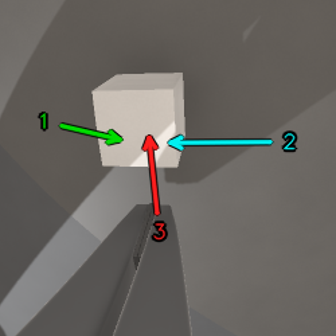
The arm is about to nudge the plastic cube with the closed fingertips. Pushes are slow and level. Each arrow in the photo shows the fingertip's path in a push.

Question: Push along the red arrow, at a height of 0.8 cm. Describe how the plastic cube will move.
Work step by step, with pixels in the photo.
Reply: The push goes from (157, 213) to (149, 137).
In the photo, it goes mostly up.
The center of mass is at (143, 116). Projected to the push's height, it's at (146, 112).
The push's line passes through the center of mass.
Pushing up, through the center of mass, slides it with almost no turn.
Answer: It slides along with almost no turn.
